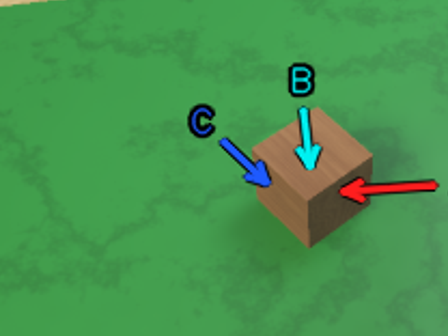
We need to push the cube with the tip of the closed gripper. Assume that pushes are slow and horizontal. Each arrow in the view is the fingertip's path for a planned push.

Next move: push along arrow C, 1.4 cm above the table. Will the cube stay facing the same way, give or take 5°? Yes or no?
No
